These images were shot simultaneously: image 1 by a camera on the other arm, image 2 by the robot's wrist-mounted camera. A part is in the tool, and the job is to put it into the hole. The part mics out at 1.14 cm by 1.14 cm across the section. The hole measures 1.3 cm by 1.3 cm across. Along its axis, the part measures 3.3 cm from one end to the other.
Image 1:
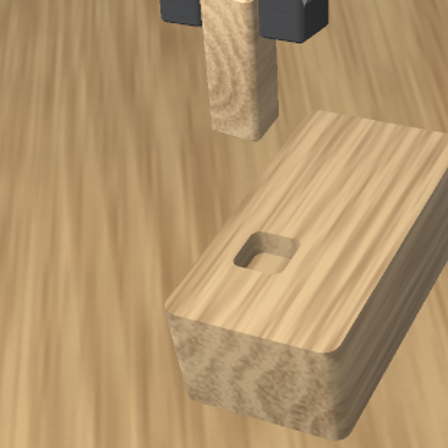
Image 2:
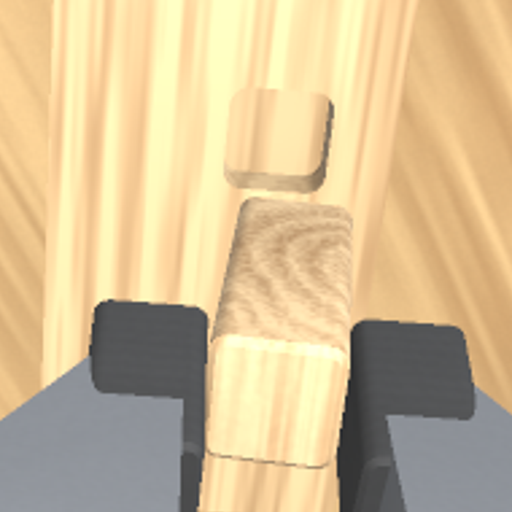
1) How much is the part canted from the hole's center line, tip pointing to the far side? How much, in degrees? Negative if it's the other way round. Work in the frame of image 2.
+1
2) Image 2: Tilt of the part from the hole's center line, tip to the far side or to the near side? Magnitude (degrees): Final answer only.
1 degree to the far side
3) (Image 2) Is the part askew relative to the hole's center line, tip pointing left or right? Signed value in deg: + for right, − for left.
+5
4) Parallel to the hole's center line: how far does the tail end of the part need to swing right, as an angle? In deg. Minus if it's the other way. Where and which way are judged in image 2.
+5
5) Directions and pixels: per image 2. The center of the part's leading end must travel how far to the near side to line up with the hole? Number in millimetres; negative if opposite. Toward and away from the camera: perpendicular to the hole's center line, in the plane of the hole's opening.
-0.1
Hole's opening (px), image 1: (266, 252)
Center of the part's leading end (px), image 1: (245, 123)
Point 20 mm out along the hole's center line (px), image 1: (255, 183)
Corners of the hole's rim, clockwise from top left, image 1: (254, 229), (303, 240), (279, 276), (229, 264)
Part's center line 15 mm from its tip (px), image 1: (241, 62)
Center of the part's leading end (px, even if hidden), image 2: (291, 252)
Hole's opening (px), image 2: (278, 141)
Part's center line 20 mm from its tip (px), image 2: (281, 336)
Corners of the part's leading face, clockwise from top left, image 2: (247, 200), (346, 211), (333, 302), (237, 291)
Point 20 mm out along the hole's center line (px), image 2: (286, 197)
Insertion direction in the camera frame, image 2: [0.03, -0.51, 0.86]
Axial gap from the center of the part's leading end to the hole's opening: 36.1 mm
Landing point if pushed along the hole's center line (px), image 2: (275, 140)
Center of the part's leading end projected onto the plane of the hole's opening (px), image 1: (267, 252)
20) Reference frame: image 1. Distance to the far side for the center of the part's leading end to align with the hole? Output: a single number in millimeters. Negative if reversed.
+0.2
